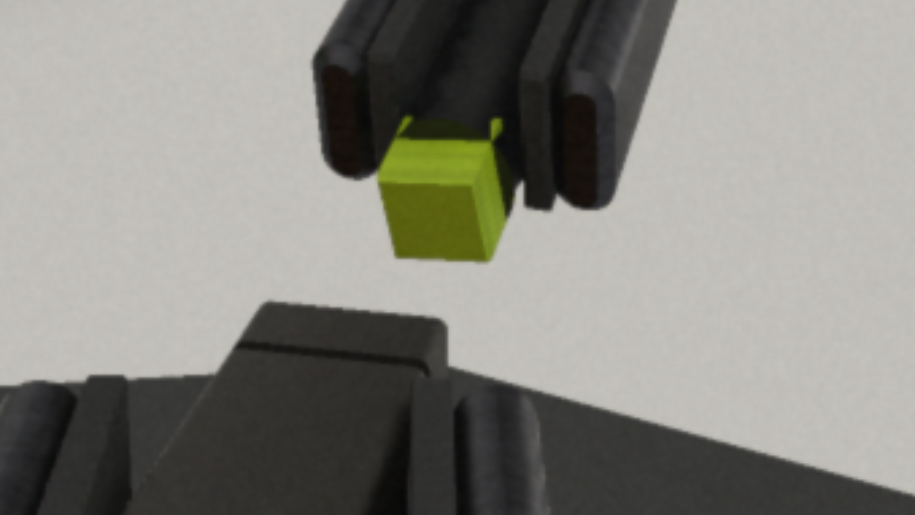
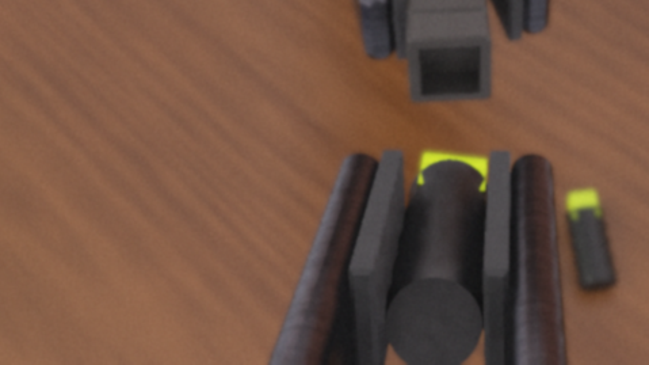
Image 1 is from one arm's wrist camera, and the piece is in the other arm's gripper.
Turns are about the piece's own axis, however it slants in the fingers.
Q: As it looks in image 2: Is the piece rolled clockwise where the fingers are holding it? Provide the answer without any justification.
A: Yes
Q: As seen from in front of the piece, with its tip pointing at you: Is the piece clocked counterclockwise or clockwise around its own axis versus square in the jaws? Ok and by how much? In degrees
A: 7 degrees counterclockwise
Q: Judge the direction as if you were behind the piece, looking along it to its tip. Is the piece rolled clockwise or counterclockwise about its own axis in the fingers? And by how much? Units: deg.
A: 7 degrees clockwise
